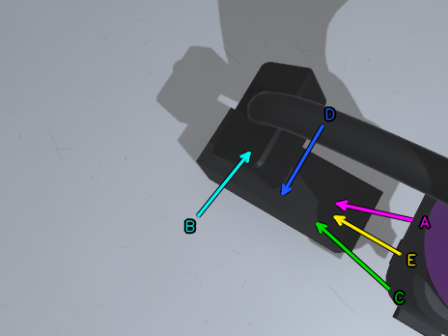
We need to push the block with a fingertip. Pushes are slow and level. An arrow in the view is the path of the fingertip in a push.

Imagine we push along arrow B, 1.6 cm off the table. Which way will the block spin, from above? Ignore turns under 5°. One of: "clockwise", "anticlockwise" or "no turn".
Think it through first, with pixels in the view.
The push goes from (198, 215) to (249, 152).
In the view, it goes mostly up.
The center of mass is at (286, 184). Projected to the push's height, it's at (285, 188).
The push's line passes left of the center of mass.
Pushing up, left of the center of mass, turns it clockwise.
Answer: clockwise
